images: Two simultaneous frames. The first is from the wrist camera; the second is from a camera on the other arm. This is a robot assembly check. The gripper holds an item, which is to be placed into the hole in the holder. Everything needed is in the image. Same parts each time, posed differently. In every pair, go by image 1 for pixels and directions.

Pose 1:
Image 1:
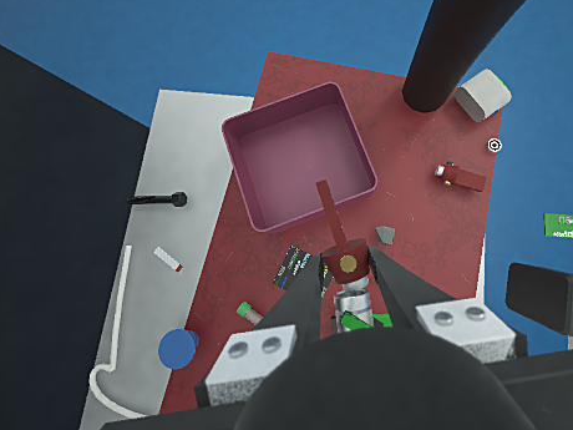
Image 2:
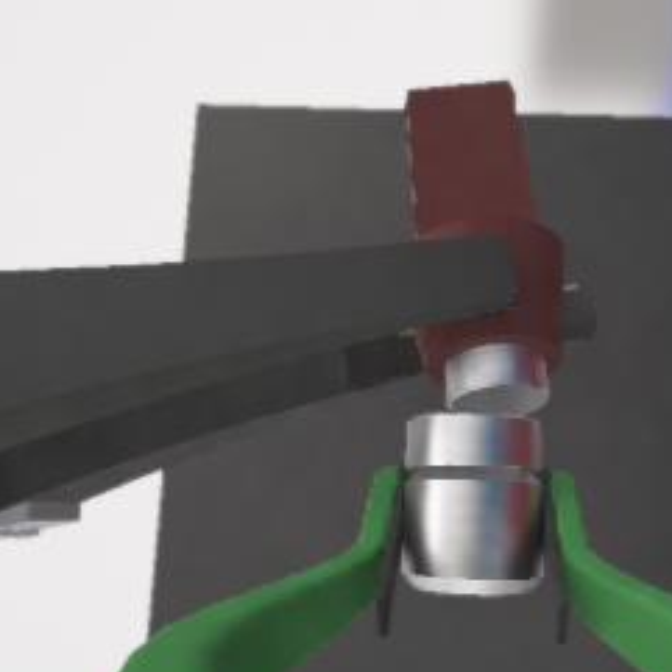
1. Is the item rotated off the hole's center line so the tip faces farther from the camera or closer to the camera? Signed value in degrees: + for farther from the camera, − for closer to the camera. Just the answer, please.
7
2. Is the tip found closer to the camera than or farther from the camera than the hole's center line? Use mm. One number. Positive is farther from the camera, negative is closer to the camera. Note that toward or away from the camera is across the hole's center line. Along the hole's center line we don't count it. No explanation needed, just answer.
3.8
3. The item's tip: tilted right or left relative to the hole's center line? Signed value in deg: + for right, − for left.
11
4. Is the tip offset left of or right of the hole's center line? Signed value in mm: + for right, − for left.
3.7
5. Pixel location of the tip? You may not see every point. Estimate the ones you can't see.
[356, 286]
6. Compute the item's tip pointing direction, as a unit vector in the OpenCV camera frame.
[0.32, 0.95, 0.01]

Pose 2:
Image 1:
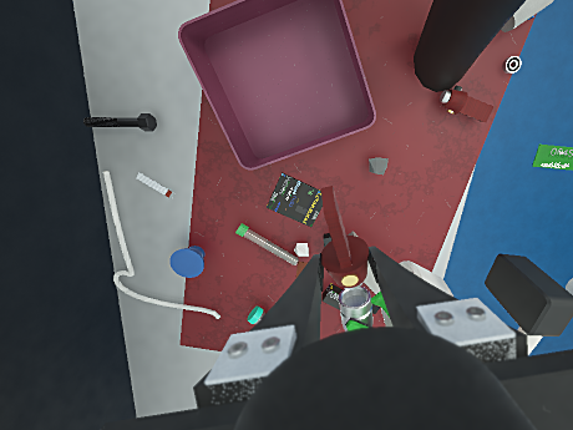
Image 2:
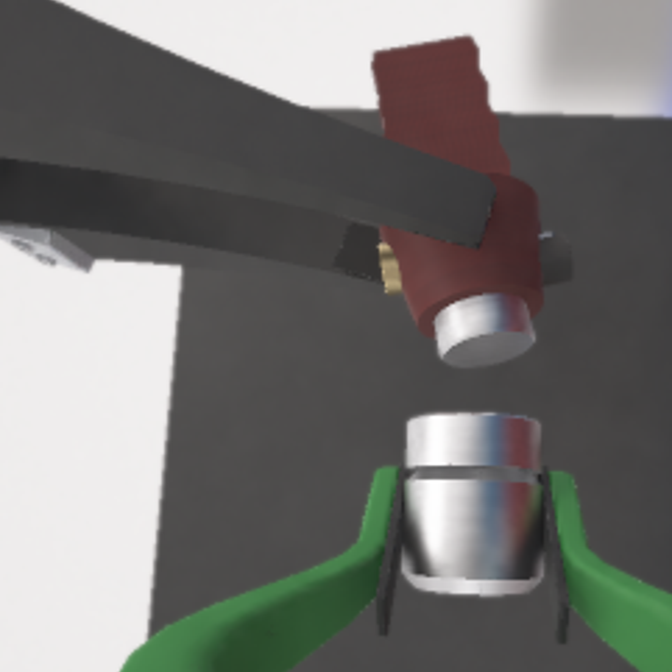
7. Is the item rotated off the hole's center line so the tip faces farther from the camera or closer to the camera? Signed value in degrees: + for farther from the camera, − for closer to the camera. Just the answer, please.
12
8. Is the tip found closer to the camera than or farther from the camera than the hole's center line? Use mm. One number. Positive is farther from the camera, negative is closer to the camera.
2.1
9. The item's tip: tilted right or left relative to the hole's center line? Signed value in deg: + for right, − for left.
6
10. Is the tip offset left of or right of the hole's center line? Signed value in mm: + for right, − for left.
0.0
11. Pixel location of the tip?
[352, 279]
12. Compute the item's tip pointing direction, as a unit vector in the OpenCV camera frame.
[0.20, 0.80, 0.56]
